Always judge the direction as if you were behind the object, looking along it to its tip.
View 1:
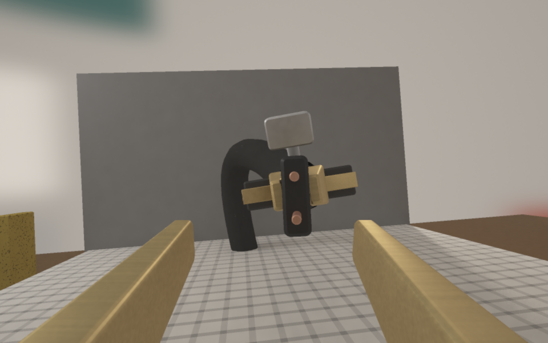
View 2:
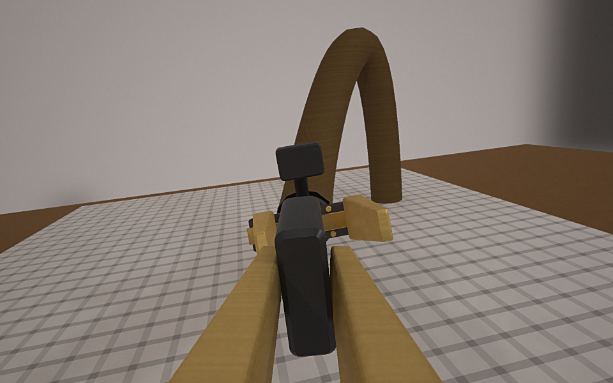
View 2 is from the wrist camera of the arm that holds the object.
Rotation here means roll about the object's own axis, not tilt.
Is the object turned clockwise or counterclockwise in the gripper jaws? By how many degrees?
6° counterclockwise
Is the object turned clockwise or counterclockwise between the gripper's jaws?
counterclockwise
